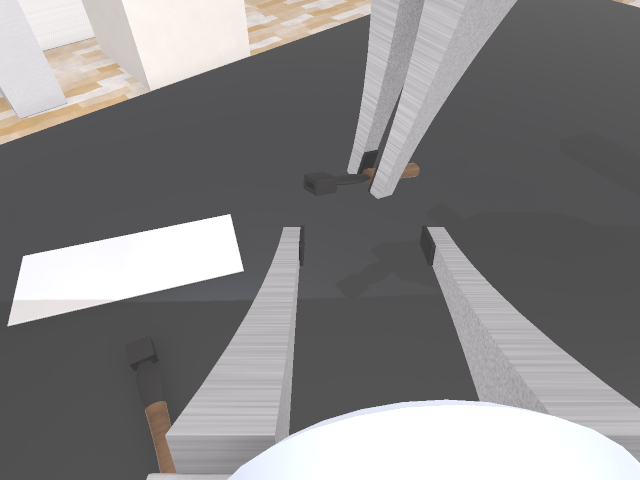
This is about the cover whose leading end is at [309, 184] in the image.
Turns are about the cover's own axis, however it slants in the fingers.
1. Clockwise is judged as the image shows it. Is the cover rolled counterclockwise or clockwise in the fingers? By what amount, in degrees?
17.3° counterclockwise
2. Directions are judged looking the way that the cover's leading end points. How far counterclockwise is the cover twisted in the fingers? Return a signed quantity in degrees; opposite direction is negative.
-17.3
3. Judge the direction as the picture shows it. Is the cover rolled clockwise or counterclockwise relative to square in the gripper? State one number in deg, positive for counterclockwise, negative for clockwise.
17.3
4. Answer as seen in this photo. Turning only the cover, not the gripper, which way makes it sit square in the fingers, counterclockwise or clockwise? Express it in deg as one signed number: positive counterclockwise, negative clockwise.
-17.3
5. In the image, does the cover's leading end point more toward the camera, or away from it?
Toward
